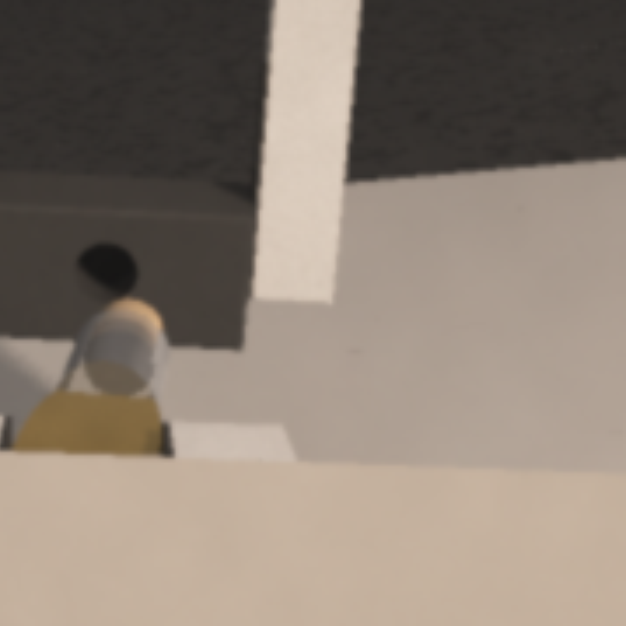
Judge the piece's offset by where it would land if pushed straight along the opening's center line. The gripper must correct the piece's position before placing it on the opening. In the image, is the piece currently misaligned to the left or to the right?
To the right
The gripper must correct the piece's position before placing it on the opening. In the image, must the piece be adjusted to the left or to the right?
To the left
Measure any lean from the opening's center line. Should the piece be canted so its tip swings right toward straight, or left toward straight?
Left
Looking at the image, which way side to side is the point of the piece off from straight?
Right
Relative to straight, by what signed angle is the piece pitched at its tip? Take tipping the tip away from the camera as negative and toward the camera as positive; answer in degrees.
-3°
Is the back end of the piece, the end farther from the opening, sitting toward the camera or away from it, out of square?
Toward the camera
